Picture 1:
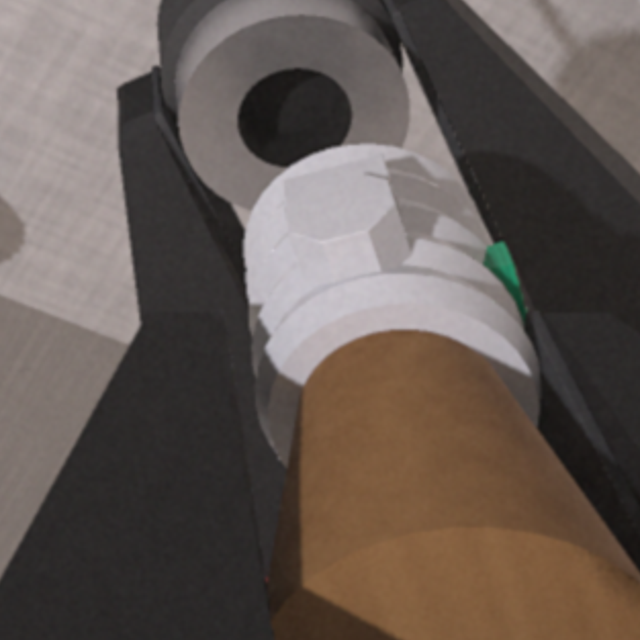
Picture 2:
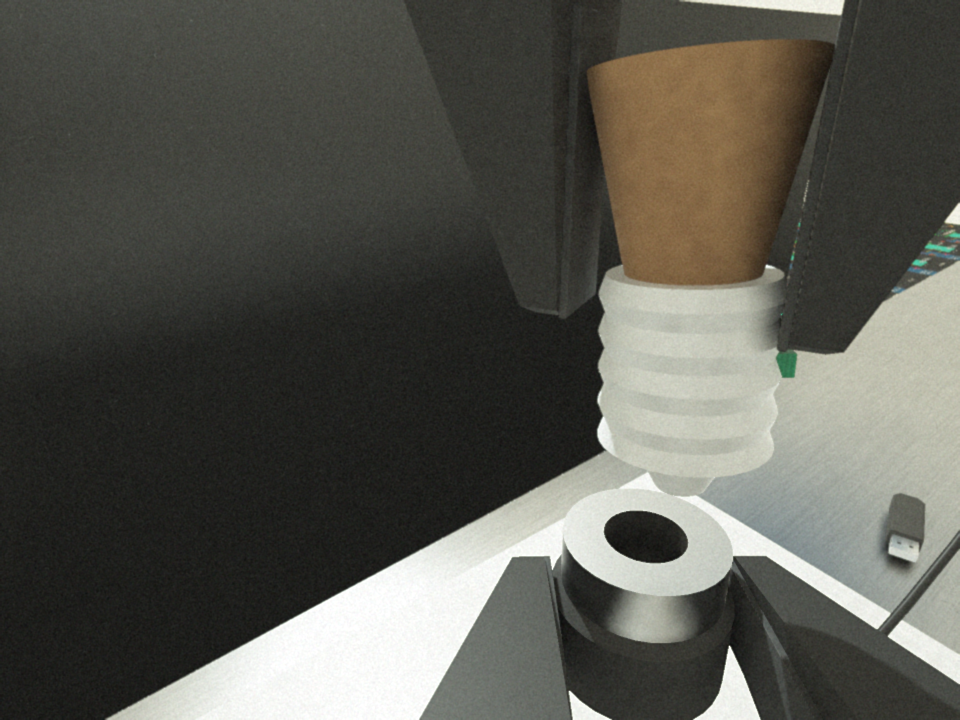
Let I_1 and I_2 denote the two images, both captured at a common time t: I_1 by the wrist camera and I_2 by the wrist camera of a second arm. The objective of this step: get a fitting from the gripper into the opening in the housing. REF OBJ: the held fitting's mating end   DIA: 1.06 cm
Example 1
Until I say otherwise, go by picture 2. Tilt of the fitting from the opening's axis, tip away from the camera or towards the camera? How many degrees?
3° towards
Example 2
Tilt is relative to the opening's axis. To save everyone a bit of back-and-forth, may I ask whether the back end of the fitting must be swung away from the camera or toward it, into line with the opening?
Toward
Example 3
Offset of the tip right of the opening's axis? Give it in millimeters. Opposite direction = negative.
3.7
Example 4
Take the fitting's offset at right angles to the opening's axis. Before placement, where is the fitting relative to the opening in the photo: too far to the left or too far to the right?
It's too far to the right.
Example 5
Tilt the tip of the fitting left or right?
Left
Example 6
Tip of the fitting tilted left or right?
Right
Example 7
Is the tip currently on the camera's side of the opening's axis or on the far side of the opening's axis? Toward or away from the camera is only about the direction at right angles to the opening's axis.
camera's side
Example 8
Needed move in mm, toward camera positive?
-3.2 mm
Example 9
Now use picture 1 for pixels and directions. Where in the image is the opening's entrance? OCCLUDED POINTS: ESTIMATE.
(294, 118)
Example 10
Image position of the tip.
(353, 206)
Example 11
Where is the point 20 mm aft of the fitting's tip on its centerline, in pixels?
(384, 342)
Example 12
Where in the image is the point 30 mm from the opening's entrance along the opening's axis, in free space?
(347, 308)
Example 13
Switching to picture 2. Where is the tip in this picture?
(679, 483)
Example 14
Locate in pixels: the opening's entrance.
(645, 535)
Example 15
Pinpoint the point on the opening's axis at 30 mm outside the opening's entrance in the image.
(665, 343)
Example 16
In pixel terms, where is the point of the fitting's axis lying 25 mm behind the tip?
(689, 299)
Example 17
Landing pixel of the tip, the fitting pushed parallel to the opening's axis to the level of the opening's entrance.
(670, 554)
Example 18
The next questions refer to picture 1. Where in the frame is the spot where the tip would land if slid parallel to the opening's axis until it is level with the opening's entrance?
(332, 141)
